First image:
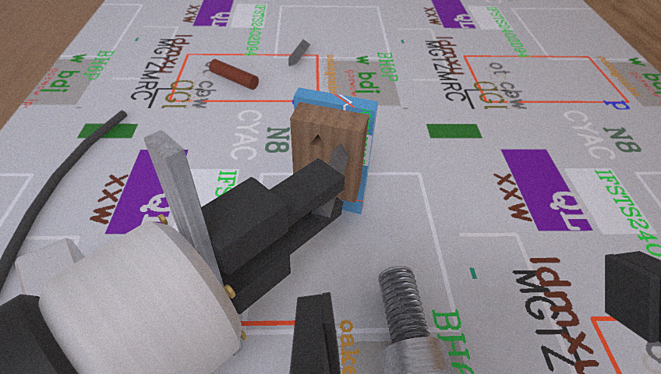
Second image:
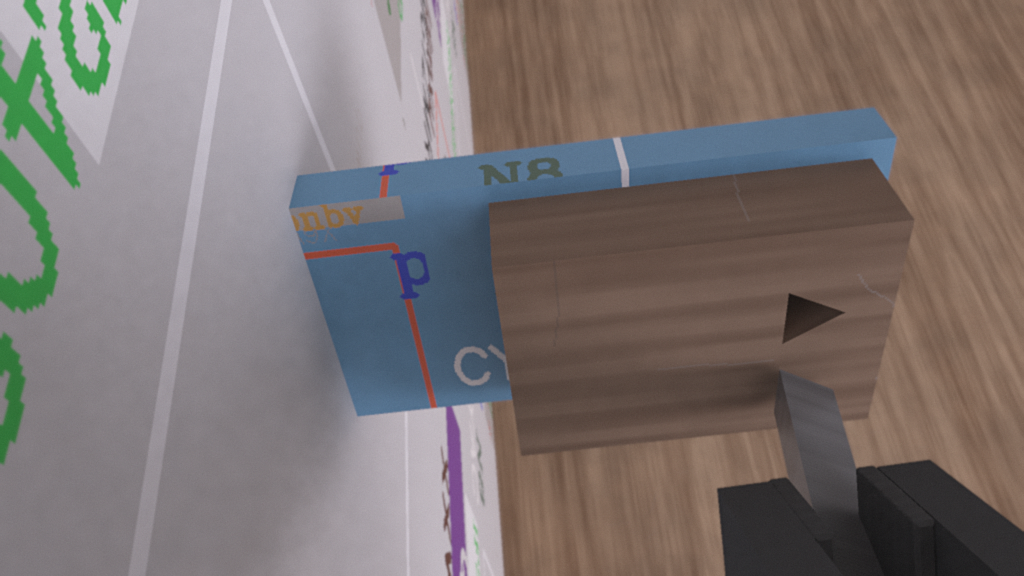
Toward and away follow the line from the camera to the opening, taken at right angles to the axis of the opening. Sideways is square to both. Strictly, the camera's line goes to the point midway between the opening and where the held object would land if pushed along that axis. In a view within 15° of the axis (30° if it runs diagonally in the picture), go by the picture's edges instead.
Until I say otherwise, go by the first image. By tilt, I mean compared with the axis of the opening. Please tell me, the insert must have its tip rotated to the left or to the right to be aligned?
To the right.
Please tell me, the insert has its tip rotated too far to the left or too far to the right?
Too far to the left.
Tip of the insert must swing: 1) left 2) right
2
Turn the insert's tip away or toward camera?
away
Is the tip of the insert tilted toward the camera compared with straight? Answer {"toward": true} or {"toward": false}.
{"toward": true}
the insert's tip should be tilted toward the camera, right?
no
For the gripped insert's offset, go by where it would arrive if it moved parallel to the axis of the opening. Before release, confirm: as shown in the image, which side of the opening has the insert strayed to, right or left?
Right
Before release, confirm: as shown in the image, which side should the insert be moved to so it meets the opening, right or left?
Left
